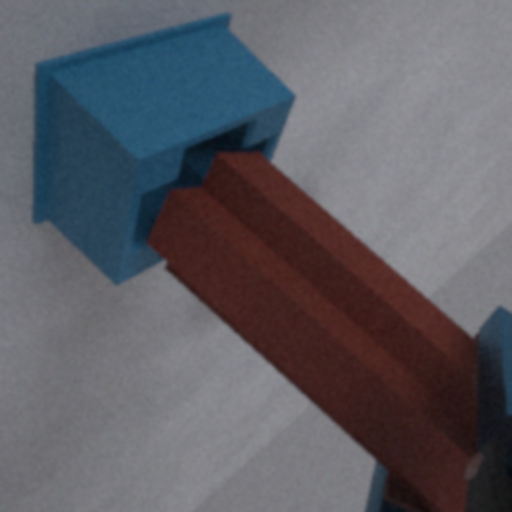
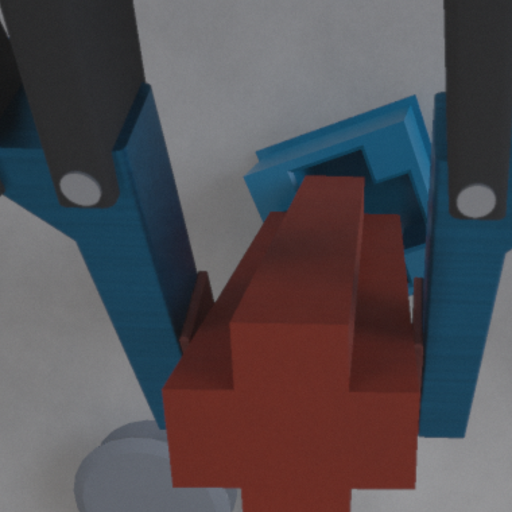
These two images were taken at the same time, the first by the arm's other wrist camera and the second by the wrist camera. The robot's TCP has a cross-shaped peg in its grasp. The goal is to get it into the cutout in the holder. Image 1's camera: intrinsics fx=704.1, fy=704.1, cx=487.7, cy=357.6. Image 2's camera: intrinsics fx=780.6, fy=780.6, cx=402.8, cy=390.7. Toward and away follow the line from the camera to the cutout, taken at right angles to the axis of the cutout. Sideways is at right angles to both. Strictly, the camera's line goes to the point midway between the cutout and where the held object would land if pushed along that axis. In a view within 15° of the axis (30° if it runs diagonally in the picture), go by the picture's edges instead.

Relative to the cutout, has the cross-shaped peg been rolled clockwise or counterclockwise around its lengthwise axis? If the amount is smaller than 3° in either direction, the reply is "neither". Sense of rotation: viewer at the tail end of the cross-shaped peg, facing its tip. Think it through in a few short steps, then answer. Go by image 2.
Across its tip, its midline runs from (271, 240) to (398, 242)
Matched to the cutout, that would run from (276, 262) to (395, 220)
So it's rolled about 21° clockwise
So: Clockwise
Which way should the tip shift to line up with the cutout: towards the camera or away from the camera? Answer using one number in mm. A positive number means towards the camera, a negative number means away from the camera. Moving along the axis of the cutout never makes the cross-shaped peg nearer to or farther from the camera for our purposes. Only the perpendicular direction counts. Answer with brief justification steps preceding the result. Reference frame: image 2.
Image 2: tip at (335, 241), cutout at (352, 230)
Image 1: tip at (211, 210), cutout at (205, 191)
Let g be the gap along the axis, d the offset away from image 2's camera, and s the offset to the right in image 2
s ≈ -2.8 mm
In image 2 it looks 4.4 mm out along the axis: 0.33 g + 0.94 d + 0.02 s = 4.4
In image 1 it looks 3.9 mm out along the axis: 0.92 g + 0.39 d - 0.06 s = 3.9
Solving: g = 2.4 mm, d = 3.9 mm
So: +3.9
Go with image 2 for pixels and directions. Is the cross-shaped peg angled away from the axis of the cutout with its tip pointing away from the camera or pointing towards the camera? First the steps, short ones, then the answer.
Tip at (335, 241)
50 mm back along its center line: (322, 302)
If it were straight, that would be at (297, 319)
The difference has a component of 25.9 px towards the camera
At about 4.48 px/mm, that's 25.9 / 4.48 = 5.8 mm
Its tail end leans asin(5.8 / 50) = 7° that way, so its tip points away from the camera
So: Away
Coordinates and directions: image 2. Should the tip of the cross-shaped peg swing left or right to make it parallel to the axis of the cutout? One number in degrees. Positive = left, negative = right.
-4
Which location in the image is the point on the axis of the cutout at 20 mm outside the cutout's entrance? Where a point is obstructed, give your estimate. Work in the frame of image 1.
(267, 252)
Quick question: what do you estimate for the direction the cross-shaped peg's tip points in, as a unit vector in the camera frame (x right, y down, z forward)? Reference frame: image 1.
[-0.75, -0.65, 0.10]
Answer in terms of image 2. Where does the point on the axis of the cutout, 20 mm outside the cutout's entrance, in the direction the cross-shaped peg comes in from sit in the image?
(341, 256)
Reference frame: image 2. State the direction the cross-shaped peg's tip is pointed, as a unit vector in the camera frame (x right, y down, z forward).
[-0.03, -0.42, 0.91]
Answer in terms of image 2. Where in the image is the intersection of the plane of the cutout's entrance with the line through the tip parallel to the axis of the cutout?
(336, 238)
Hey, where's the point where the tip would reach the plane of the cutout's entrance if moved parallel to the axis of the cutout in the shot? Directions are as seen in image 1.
(204, 203)
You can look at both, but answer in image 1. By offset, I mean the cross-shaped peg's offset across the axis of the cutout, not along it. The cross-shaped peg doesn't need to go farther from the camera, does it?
No, it doesn't.
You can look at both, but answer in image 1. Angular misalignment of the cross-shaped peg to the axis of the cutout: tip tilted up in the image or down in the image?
Down
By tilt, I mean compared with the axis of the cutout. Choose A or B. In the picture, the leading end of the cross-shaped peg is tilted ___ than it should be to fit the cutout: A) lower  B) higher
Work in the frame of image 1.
A
